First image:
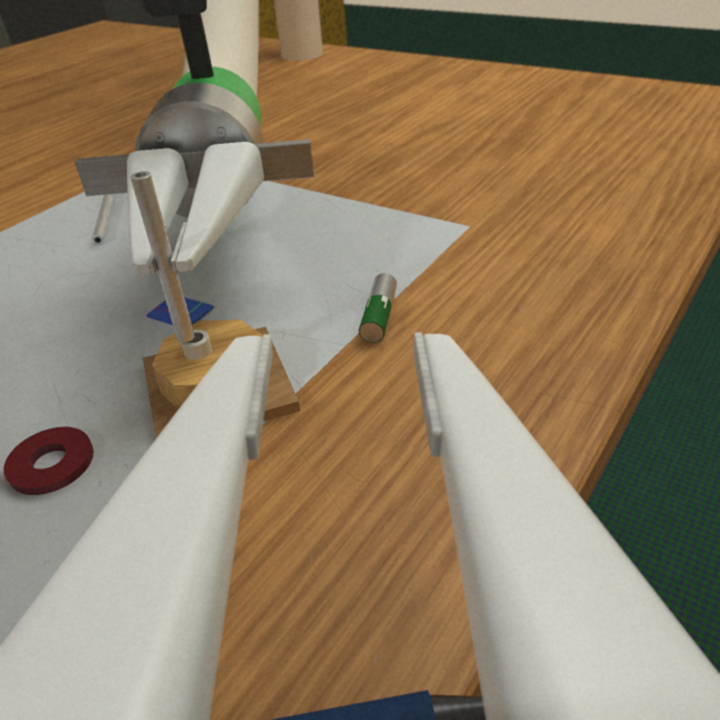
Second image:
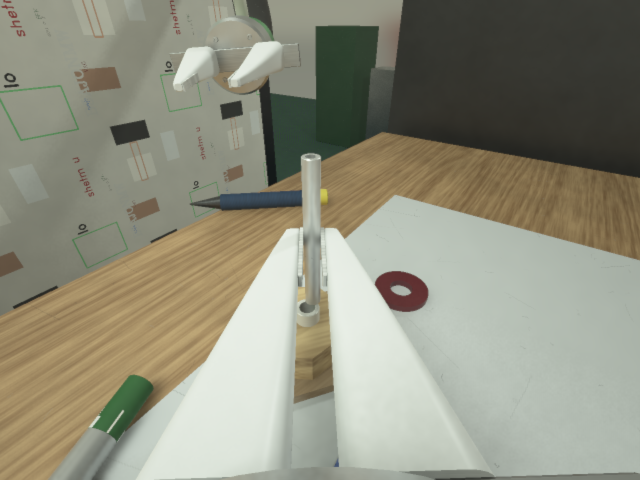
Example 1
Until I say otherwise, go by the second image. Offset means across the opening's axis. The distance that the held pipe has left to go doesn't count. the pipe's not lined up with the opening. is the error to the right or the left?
to the right

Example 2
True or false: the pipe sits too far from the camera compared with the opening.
True
